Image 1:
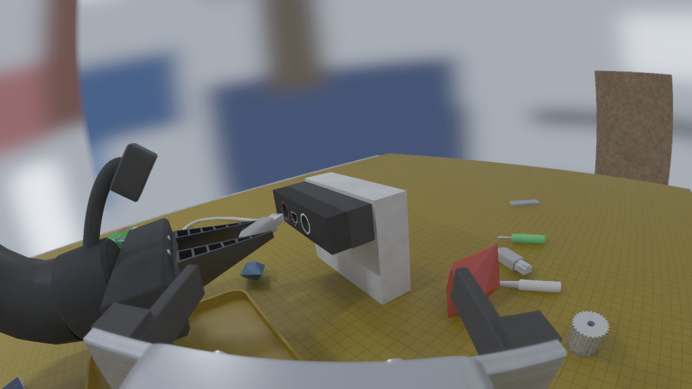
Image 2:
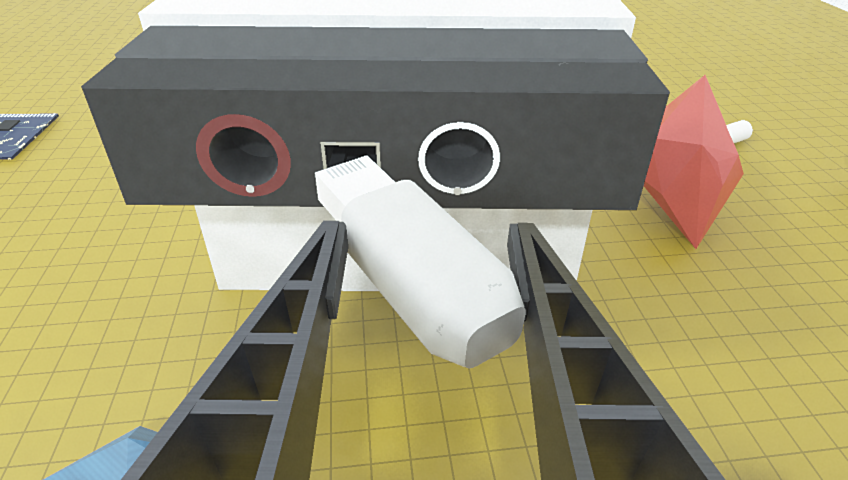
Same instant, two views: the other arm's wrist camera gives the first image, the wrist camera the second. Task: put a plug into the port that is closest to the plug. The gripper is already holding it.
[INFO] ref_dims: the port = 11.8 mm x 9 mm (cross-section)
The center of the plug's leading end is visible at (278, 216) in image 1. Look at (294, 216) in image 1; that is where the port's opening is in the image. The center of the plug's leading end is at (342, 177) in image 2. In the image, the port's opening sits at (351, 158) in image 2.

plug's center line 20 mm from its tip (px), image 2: (393, 230)
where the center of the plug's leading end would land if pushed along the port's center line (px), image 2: (350, 142)
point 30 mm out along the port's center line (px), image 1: (264, 225)

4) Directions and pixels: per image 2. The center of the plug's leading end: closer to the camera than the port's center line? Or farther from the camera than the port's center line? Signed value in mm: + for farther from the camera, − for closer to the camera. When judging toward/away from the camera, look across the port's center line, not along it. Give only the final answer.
-4.1

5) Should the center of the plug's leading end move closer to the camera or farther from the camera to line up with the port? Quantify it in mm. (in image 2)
4.1 mm farther
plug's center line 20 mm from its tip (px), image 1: (265, 226)

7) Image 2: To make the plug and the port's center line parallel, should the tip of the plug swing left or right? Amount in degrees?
34° right
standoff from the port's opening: 15.0 mm
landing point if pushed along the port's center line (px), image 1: (293, 212)

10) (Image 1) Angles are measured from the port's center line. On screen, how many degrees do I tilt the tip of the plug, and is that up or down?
14°, down

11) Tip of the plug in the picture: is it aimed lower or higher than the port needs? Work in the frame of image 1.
higher
